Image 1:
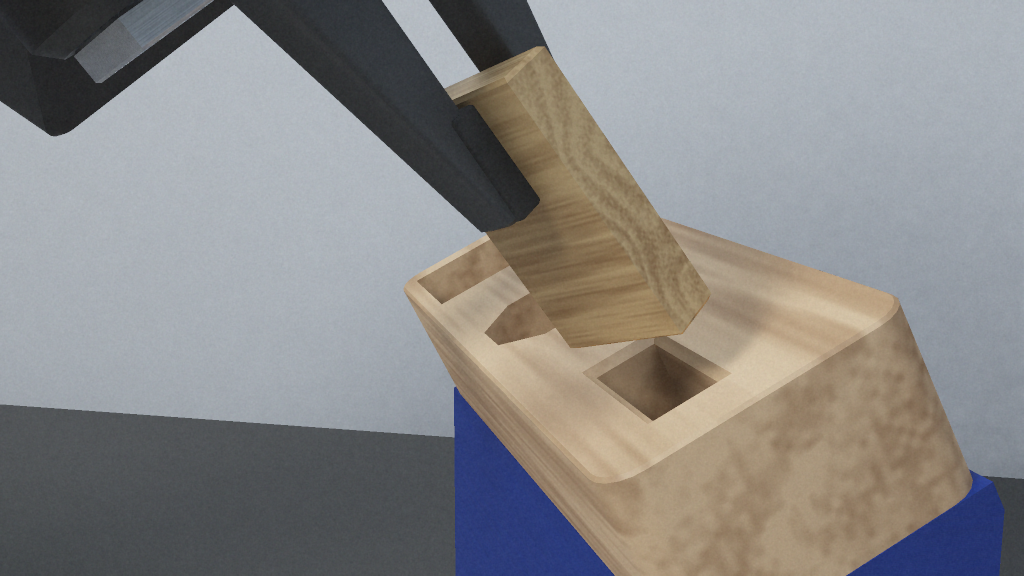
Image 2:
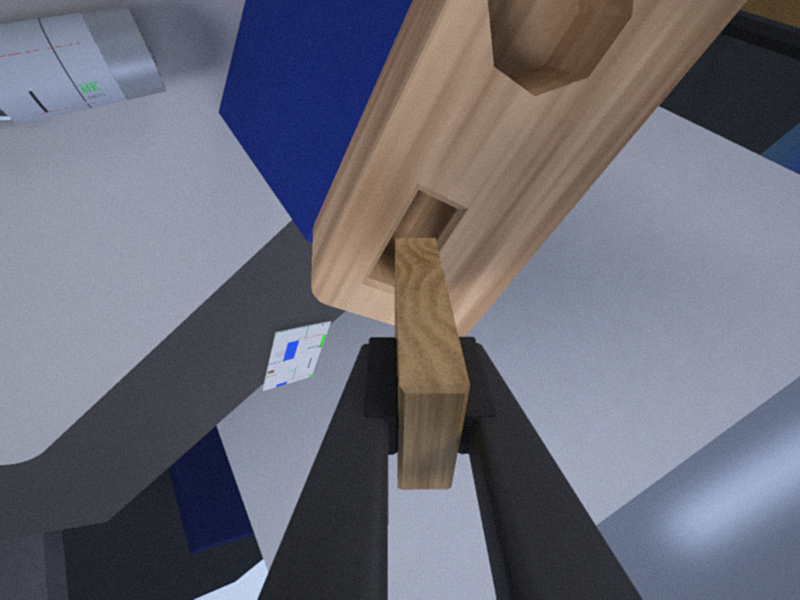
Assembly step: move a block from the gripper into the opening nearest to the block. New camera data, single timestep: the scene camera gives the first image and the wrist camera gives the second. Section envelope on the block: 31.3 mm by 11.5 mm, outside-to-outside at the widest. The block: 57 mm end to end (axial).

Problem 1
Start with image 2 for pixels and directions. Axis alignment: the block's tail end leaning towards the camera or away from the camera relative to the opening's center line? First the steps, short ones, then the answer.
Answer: Leading end at (413, 283)
50 mm back along its center line: (426, 415)
If it were straight, that would be at (458, 422)
The difference has a component of 14.5 px towards the camera
At about 2.72 px/mm, that's 14.5 / 2.72 = 5.3 mm
Its tail end leans asin(5.3 / 50) = 6° that way, so its leading end points away from the camera
=> towards

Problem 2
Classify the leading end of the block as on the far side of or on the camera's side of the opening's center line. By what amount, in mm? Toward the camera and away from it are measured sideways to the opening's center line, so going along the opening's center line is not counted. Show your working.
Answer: Image 2: leading end at (413, 283), opening at (411, 247)
Image 1: leading end at (640, 325), opening at (651, 373)
Let g be the gap along the axis, d the offset away from image 2's camera, and s the offset to the right in image 2
s ≈ -3.3 mm
In image 2 it looks 10.3 mm out along the axis: 0.54 g + 0.84 d + 0.02 s = 10.3
In image 1 it looks 9.3 mm out along the axis: 0.92 g - 0.2 d + 0.34 s = 9.3
Solving: g = 12.3 mm, d = 4.4 mm
=> far side, 4.4 mm

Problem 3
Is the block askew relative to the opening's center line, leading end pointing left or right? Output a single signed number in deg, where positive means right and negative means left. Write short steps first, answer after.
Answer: Leading end at (413, 283)
50 mm back along its center line: (426, 415)
If it were straight, that would be at (458, 422)
The difference has a component of 27.1 px left
At about 4.88 px/mm, that's 27.1 / 4.88 = 5.6 mm
Its tail end leans asin(5.6 / 50) = 6° that way, so its leading end points right
=> 6

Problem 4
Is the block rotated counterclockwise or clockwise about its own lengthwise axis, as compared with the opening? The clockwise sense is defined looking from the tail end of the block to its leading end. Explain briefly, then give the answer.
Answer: Across its leading end, its midline runs from (397, 283) to (428, 283)
Matched to the opening, that would run from (399, 276) to (426, 289)
So it's rolled about 28° counterclockwise
=> counterclockwise
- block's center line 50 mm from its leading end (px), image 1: (493, 117)
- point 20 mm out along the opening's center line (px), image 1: (609, 288)
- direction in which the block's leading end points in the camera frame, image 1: [0.57, 0.76, 0.31]
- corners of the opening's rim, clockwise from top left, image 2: (420, 192), (459, 211), (405, 293), (368, 280)
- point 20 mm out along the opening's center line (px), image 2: (424, 283)
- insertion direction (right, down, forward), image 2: [-0.15, -0.63, 0.76]
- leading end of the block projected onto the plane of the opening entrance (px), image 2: (406, 262)
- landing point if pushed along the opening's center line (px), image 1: (666, 377)

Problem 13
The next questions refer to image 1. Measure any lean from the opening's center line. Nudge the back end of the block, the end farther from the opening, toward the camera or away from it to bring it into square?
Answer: Away from it
